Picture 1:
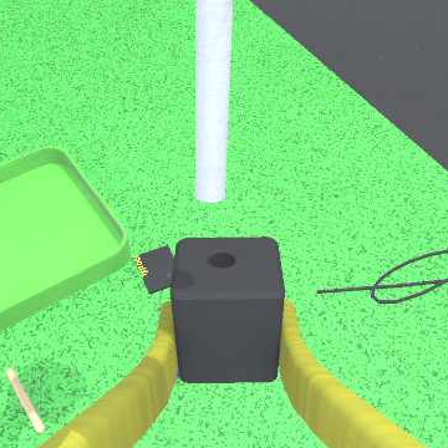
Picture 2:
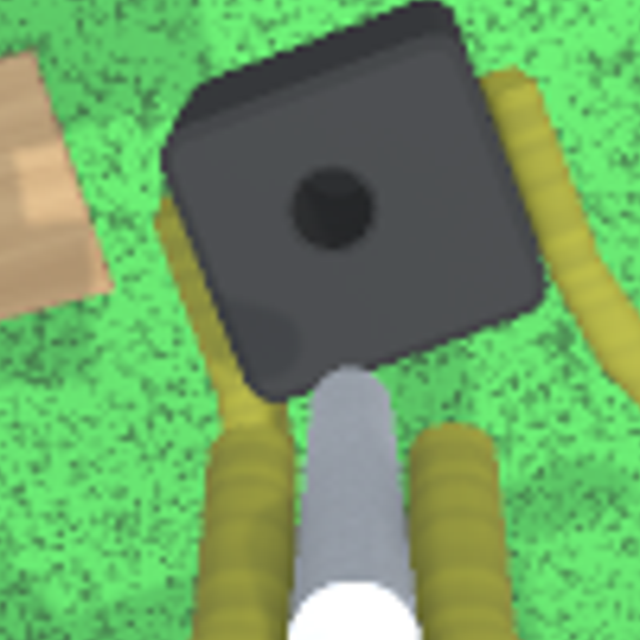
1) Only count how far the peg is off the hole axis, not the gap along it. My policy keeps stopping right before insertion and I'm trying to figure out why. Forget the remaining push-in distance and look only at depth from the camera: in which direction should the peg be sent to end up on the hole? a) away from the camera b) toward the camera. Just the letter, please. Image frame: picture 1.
a
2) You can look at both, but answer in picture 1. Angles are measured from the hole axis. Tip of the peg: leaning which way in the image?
Left
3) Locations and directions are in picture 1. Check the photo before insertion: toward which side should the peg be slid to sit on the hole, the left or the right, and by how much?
The right, 2.2 mm
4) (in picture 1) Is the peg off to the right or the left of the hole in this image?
The left
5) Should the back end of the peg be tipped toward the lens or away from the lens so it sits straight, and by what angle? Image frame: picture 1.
Toward the lens, 6°
